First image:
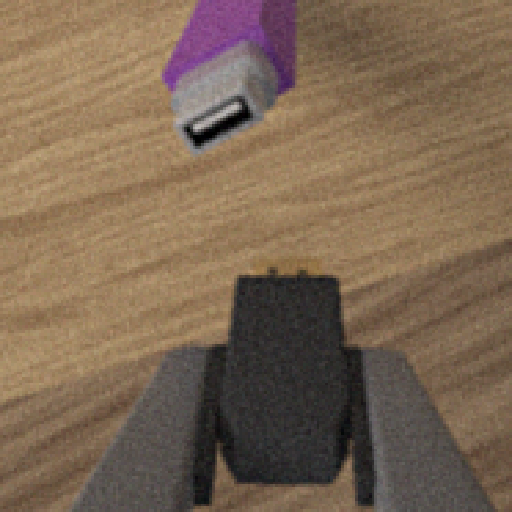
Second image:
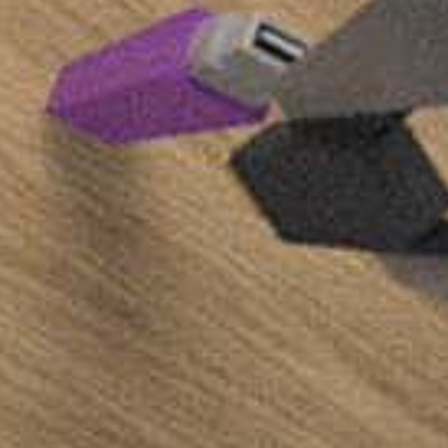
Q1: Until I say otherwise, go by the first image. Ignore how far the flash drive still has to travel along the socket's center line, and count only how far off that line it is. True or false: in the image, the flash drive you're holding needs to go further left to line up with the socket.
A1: True
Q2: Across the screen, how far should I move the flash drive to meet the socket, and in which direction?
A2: 14.9 mm to the left
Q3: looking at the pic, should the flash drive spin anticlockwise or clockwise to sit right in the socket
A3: anticlockwise
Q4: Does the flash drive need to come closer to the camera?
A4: Yes.
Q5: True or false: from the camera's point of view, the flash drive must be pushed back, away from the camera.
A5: False
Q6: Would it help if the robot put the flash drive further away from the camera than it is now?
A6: No
